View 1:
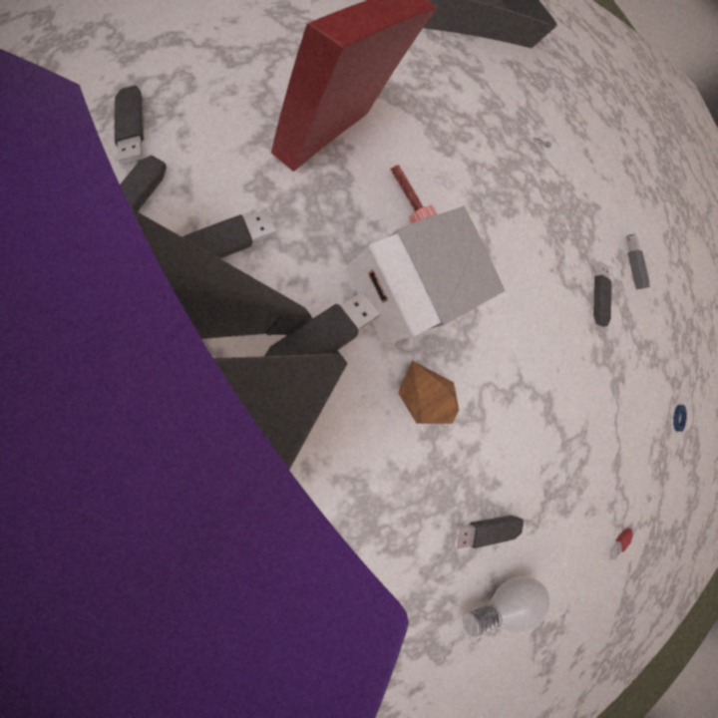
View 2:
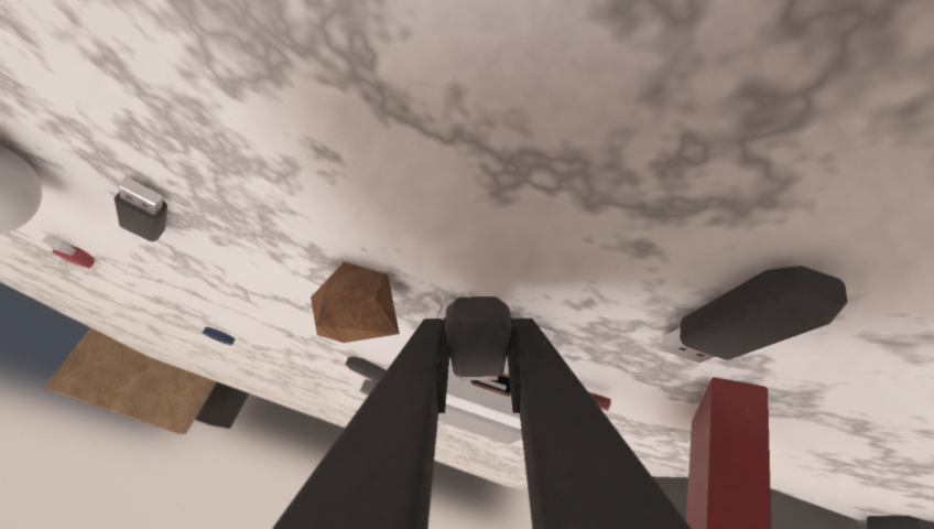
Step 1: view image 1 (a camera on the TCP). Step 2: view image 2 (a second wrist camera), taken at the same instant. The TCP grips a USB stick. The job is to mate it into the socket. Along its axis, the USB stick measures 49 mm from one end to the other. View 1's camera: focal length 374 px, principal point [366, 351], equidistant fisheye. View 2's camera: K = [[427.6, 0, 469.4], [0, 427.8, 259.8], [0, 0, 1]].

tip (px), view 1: [370, 304]
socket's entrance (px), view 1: [377, 286]
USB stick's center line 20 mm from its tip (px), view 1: [331, 330]
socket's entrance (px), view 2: [493, 380]
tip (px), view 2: [478, 373]
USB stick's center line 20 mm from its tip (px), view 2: [478, 352]
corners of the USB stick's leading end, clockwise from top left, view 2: [459, 366], [497, 366], [497, 380], [459, 380]
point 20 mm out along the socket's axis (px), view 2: [502, 366]
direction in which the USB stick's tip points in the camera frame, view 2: [0.02, 0.51, 0.86]
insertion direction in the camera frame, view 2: [-0.09, 0.46, 0.88]
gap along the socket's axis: 7 mm
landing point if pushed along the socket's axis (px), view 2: [476, 378]
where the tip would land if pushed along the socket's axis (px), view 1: [384, 297]

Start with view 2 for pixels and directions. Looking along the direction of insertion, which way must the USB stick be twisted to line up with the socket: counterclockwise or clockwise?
clockwise

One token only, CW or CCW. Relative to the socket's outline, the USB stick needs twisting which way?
CW

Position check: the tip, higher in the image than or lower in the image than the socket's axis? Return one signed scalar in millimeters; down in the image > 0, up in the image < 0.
-1

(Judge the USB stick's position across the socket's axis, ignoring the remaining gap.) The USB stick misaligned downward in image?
No

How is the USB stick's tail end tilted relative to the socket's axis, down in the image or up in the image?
up

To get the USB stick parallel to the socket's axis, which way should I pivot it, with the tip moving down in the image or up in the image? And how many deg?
4° up

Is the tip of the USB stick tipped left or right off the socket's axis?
right

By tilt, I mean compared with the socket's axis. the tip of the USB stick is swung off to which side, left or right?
right

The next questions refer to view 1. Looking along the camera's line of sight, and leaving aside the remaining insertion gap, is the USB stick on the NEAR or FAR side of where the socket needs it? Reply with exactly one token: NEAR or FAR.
NEAR

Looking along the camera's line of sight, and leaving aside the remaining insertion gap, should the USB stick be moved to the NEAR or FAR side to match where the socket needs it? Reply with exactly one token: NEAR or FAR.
FAR
